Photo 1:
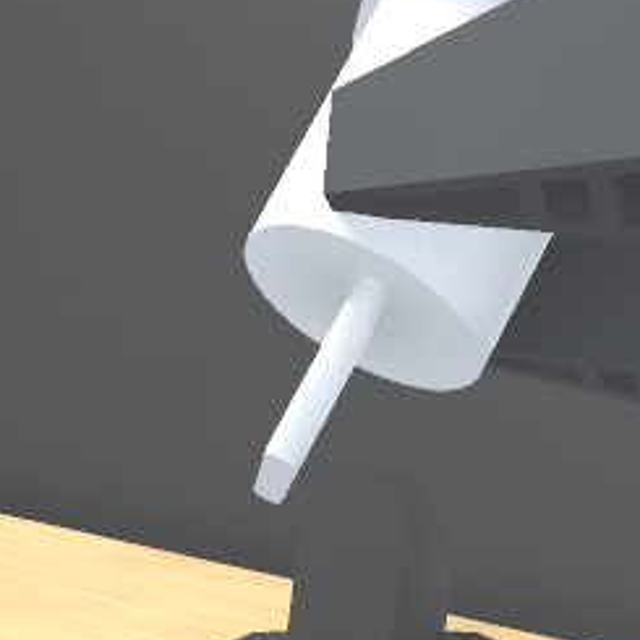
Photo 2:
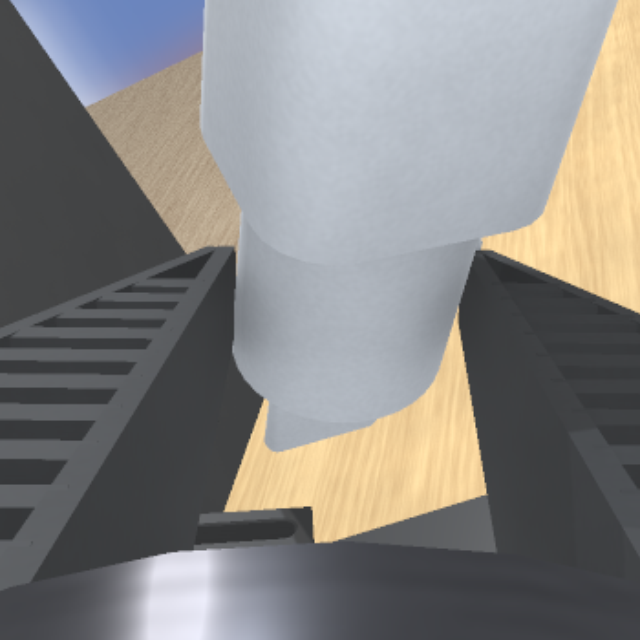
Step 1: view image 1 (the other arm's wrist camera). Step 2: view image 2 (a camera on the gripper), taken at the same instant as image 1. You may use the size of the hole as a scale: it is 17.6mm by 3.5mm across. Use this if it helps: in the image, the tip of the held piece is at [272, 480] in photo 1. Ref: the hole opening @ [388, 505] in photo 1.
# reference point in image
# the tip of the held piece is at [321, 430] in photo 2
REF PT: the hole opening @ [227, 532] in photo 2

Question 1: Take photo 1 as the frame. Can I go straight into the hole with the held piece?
Not yet. Tilt the held piece's back end 20 deg left and 2 deg towards the camera, pivoting on its tip. Roll it 21 deg clockwise, as seen from its back end. Shift the held piece 10.3 mm right and 16.3 mm towards the camera. Then push it straight in.

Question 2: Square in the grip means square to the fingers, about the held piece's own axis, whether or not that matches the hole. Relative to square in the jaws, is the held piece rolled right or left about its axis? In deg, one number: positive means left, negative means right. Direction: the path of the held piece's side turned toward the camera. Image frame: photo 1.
-25
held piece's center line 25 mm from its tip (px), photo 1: [391, 258]
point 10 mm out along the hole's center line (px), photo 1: [402, 387]
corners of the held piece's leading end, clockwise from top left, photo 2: [264, 437], [368, 409], [376, 424], [272, 454]
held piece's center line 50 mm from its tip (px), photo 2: [376, 141]
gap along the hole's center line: 4.8 mm
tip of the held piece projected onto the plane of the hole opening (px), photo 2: [322, 459]
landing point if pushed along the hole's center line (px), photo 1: [265, 530]
